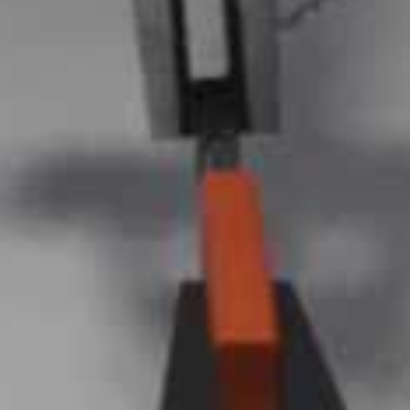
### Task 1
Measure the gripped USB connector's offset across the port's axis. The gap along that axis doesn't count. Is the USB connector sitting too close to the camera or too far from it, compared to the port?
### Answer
Too close
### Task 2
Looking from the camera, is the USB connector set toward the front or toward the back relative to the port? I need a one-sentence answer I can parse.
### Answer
It is set toward the front.
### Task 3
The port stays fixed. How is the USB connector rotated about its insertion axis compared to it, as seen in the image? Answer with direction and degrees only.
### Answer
clockwise 5 degrees
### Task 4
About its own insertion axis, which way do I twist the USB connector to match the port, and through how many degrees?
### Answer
Counterclockwise, through 5 degrees.
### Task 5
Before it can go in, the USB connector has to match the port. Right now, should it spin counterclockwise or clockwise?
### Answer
counterclockwise
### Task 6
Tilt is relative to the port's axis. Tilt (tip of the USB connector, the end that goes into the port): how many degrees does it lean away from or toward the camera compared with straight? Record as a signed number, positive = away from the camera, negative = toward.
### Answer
-6°
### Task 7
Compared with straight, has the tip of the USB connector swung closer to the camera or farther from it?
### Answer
closer
